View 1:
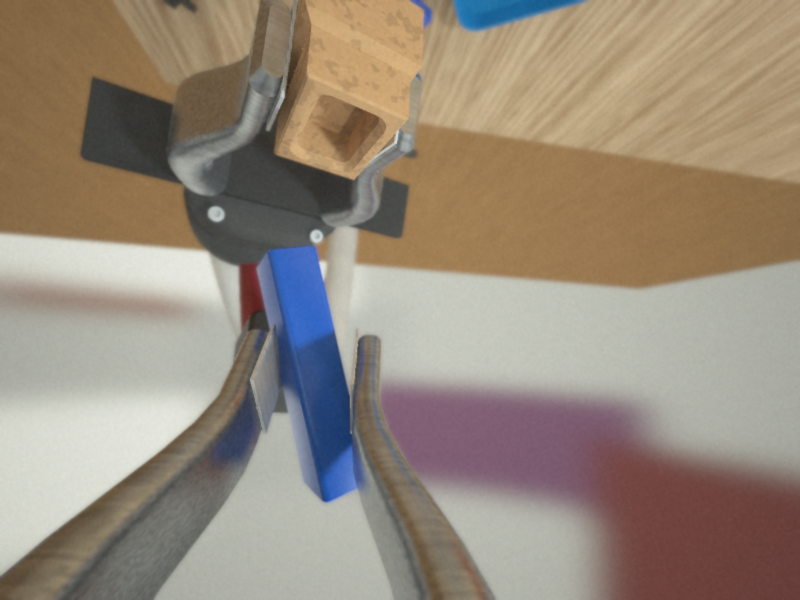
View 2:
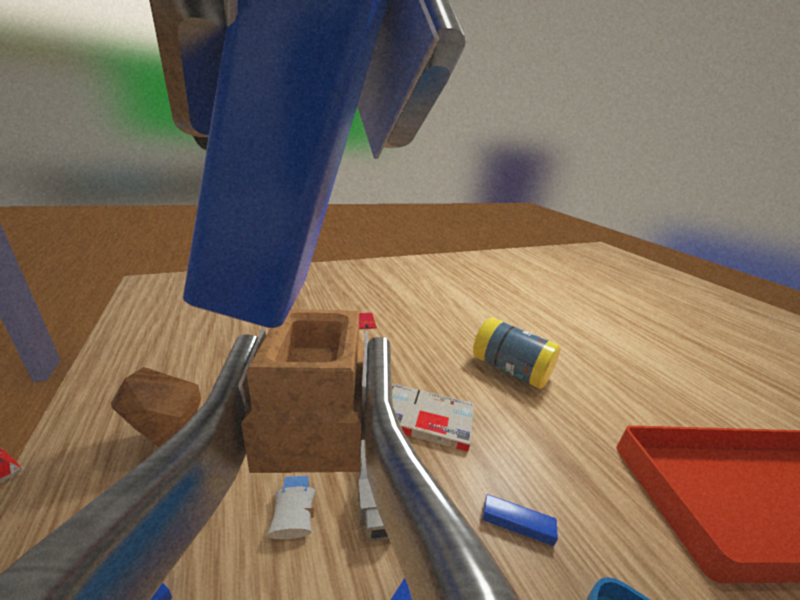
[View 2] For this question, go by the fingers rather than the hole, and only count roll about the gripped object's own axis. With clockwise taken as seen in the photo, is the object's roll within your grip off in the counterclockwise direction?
No
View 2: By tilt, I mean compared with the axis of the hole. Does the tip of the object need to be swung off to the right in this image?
Yes.
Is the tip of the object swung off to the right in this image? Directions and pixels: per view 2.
No.
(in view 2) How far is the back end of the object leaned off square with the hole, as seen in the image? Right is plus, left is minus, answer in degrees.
17°
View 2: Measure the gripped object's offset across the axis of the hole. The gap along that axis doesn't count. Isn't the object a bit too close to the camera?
Yes
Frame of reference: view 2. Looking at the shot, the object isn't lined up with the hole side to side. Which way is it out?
Left
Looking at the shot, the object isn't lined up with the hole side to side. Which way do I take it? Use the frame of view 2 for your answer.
Right
